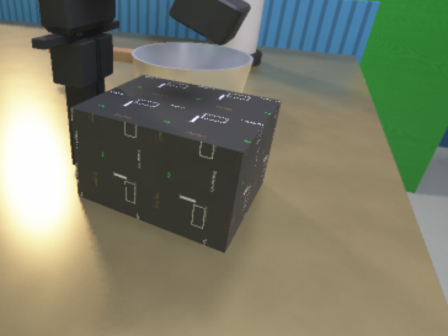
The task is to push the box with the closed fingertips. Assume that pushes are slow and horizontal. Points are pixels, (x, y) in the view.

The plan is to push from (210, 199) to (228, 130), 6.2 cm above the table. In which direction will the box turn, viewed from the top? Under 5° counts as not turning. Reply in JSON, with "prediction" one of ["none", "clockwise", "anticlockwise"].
{"prediction": "anticlockwise"}
